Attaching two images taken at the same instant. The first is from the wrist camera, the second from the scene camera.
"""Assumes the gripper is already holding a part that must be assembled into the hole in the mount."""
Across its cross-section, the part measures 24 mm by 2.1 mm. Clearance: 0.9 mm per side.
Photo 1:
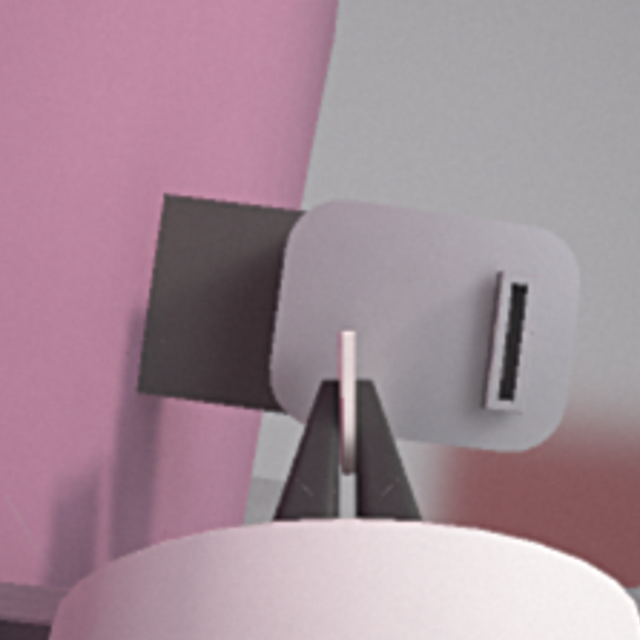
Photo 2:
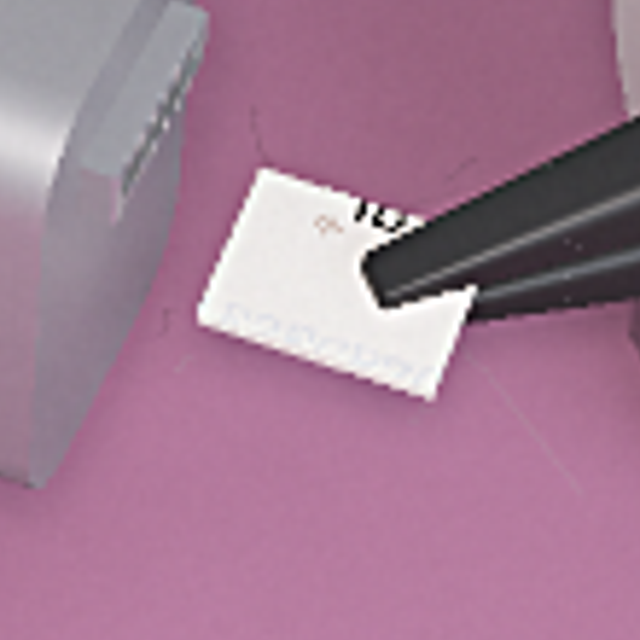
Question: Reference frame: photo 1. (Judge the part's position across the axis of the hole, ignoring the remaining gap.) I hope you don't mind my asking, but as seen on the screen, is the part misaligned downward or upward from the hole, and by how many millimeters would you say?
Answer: Downward, 9.7 mm

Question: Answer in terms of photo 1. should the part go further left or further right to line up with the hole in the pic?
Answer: further right

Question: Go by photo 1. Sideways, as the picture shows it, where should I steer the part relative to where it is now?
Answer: Further right

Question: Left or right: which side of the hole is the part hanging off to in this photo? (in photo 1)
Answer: left

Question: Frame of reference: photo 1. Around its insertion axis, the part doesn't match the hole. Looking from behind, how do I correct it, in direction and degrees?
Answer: Clockwise by 8°

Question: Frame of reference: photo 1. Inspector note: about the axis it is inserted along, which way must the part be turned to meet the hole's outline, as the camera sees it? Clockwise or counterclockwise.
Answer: clockwise
